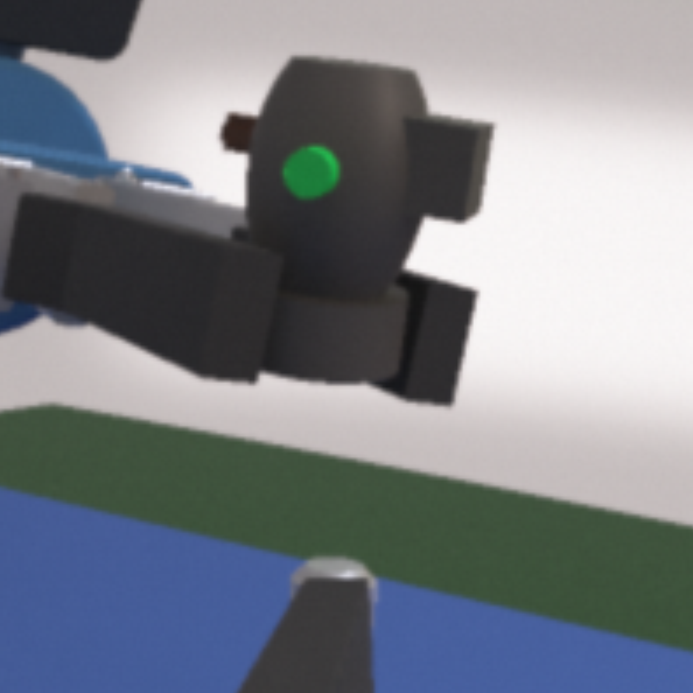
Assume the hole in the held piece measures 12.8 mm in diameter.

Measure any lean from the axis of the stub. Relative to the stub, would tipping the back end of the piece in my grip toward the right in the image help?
No
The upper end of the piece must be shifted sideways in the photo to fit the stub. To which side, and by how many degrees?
Left, 3°
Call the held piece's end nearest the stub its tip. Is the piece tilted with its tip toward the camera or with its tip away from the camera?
It's tilted 8° with its tip away from the camera.
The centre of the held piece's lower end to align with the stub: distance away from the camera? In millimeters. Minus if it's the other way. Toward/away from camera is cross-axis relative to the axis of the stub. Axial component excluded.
-8.3
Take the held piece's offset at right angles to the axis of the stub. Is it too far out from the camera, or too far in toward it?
Too far out from the camera, 8.3 mm.
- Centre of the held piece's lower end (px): (315, 360)
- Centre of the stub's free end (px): (334, 565)
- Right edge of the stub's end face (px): (363, 567)
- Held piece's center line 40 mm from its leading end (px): (352, 74)
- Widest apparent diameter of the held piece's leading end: 166 px
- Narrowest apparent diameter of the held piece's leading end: 44 px
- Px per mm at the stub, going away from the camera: 1.9
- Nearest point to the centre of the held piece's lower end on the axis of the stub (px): (348, 370)
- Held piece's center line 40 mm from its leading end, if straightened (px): (339, 74)
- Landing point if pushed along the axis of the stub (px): (302, 547)
